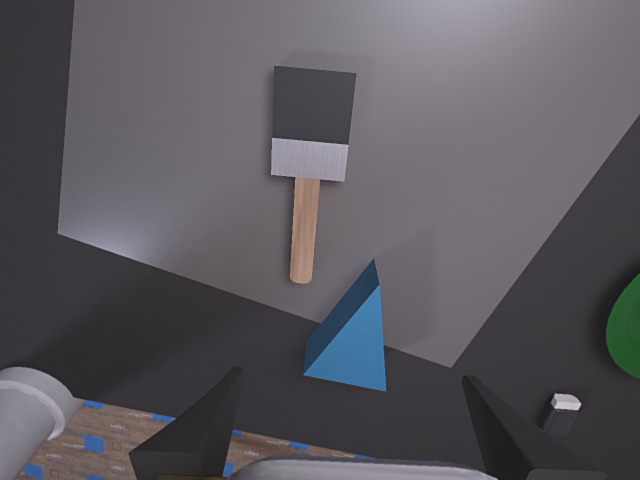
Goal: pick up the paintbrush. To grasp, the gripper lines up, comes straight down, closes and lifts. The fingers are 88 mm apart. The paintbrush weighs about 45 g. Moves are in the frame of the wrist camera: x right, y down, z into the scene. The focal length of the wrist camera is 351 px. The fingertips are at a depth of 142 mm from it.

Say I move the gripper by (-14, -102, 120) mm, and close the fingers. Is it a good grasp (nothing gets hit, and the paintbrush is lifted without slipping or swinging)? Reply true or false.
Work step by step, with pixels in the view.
Open fingertips: (260, 174) and (378, 176)
Their height above the table: 4 mm
Way in: clear.
The fingers overlap it by 9 mm from their tips.
Width at the pads: 52 mm
Once gripped, the pads press on it head-on.
Weight: about 45 g
Center of mass: (309, 166), 8 mm horizontally from the middle of where it's gripped
The pads can hold that.
Answer: true

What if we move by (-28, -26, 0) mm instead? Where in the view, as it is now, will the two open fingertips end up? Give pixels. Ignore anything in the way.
(174, 307) and (391, 314)

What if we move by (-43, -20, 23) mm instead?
(164, 311) and (350, 317)

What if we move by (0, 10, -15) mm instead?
(235, 415) and (480, 425)

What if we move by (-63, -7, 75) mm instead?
(169, 313) and (310, 318)
